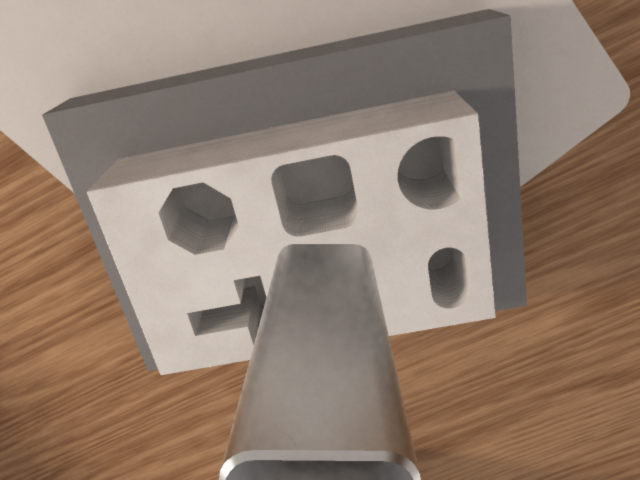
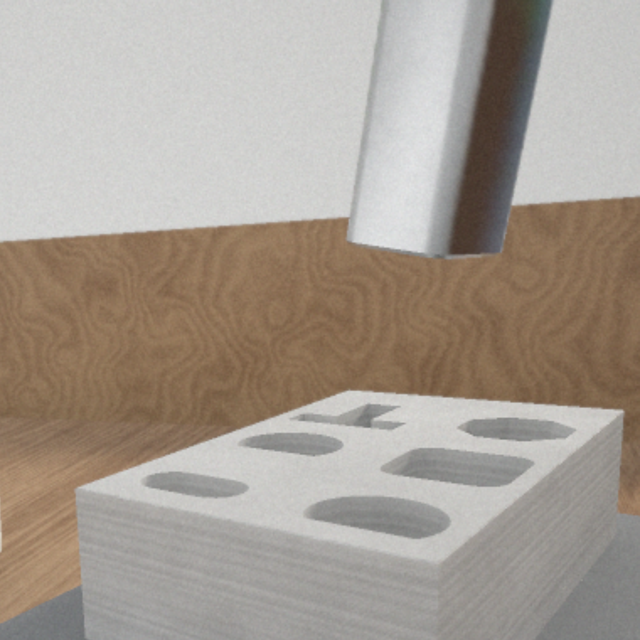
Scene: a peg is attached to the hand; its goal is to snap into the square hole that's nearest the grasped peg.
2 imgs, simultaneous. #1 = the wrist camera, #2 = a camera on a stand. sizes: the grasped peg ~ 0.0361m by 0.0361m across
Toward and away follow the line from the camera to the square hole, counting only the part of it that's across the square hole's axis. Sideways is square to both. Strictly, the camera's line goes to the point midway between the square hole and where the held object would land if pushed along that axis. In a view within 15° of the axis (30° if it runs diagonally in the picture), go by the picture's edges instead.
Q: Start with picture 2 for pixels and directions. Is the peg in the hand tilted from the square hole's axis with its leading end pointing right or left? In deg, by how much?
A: 9° left
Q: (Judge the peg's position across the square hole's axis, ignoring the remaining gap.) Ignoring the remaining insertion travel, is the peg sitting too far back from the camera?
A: Yes.
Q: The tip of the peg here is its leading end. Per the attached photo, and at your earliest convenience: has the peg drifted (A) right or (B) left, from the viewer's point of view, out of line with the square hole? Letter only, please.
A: B
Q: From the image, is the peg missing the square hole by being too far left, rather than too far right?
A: Yes
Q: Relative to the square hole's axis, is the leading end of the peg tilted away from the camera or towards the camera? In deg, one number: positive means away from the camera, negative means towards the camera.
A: 4
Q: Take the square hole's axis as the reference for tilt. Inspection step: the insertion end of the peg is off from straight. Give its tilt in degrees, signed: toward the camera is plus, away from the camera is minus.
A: -4°
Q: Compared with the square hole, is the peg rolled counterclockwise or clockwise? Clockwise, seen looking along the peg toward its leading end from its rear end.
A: Clockwise
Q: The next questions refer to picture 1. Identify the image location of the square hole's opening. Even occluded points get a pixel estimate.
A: (315, 197)
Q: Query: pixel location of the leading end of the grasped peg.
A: (324, 287)
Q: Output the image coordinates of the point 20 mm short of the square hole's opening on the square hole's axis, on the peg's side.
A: (315, 213)
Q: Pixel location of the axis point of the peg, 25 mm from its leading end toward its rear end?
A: (323, 313)
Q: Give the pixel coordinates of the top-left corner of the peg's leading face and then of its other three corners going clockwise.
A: (280, 245), (368, 246), (366, 327), (281, 326)
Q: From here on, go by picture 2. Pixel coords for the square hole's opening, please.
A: (456, 465)
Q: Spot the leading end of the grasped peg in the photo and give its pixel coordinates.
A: (422, 249)
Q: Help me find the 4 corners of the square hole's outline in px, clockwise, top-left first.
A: (370, 471), (419, 445), (541, 459), (501, 490)
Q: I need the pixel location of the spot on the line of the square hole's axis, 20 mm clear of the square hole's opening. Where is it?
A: (458, 402)
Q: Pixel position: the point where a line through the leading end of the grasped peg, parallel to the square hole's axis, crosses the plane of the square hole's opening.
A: (418, 461)
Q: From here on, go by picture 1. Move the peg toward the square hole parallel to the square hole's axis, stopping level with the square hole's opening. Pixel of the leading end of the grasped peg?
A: (322, 218)
